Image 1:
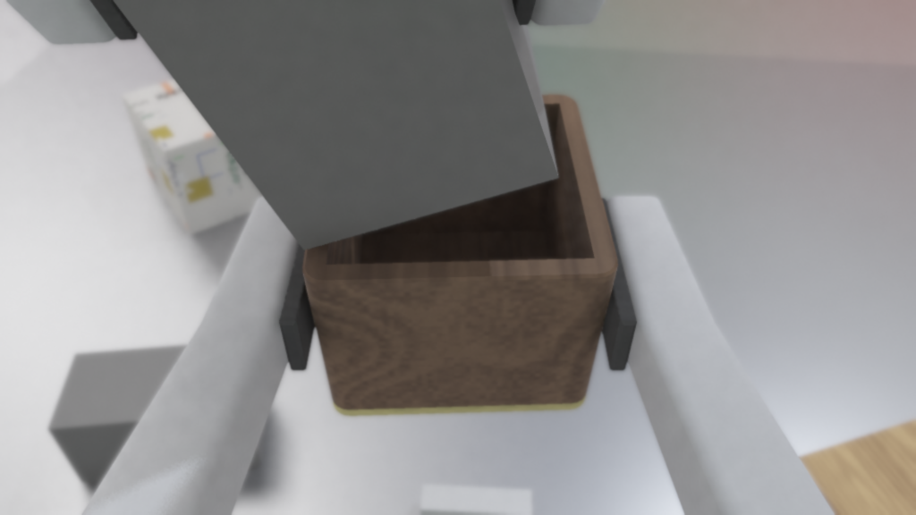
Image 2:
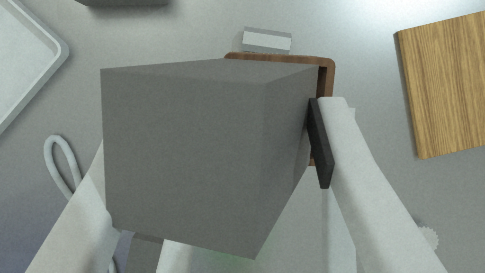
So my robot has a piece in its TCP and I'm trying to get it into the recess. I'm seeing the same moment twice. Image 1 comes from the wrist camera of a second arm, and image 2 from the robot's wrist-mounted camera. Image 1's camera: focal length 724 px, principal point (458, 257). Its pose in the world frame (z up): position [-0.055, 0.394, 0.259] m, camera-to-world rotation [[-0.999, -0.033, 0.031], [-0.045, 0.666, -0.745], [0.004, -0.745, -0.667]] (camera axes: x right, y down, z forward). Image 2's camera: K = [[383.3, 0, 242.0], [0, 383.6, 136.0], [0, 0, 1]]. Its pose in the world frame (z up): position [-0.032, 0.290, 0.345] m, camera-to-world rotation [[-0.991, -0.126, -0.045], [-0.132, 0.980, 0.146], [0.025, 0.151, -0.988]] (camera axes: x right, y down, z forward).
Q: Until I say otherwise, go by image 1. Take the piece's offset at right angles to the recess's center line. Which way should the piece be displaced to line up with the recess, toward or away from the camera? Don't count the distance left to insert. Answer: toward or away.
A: toward
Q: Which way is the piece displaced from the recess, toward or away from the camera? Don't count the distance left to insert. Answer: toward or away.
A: away
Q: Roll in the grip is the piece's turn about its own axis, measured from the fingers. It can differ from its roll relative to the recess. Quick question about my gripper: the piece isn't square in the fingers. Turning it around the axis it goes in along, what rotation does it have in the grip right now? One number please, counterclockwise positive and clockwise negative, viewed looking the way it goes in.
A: -4°
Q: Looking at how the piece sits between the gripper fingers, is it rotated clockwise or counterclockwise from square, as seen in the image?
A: Clockwise
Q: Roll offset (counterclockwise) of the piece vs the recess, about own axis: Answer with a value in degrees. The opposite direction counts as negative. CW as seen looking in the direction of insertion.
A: 0
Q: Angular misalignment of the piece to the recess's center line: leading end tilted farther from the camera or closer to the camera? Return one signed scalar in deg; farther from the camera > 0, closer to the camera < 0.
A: 1
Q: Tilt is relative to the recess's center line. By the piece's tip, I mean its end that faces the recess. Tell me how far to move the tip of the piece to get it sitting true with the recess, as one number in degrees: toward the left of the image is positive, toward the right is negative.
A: 20°
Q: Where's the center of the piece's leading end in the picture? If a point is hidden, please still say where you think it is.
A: (425, 132)
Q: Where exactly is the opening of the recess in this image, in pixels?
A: (456, 174)
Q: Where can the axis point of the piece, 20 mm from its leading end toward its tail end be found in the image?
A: (370, 18)
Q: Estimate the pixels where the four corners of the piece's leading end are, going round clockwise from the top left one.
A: (326, 97), (529, 30), (559, 179), (305, 251)
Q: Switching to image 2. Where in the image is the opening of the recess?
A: (275, 111)
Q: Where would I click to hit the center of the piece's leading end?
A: (265, 110)
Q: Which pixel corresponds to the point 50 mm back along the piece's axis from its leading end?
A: (214, 140)
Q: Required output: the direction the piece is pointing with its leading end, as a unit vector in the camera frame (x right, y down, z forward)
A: [0.32, -0.22, 0.92]
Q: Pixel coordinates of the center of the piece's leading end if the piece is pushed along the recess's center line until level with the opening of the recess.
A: (264, 107)
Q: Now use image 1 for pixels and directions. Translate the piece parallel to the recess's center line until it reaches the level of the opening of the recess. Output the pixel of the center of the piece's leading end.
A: (427, 168)
